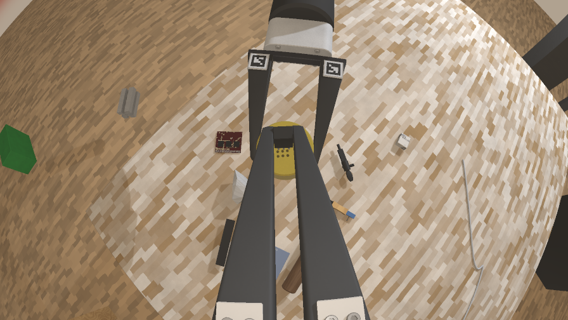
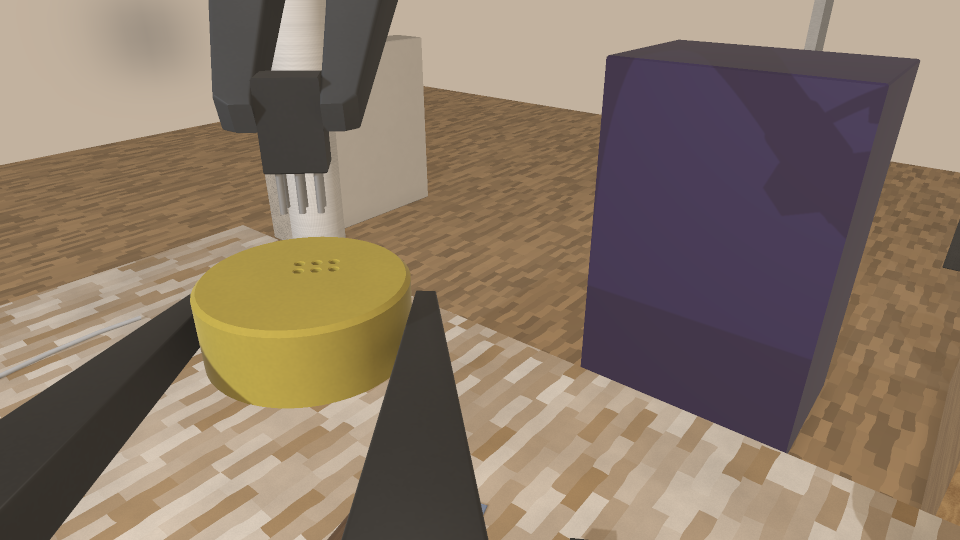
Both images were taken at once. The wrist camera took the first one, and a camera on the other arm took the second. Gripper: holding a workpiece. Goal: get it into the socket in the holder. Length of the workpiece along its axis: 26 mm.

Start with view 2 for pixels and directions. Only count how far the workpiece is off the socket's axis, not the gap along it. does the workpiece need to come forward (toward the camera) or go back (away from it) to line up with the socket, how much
back, 1.0 mm

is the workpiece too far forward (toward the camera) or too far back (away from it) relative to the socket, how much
too far forward, 1.0 mm

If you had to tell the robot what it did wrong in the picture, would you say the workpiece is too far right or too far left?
I'd say it's too far left.
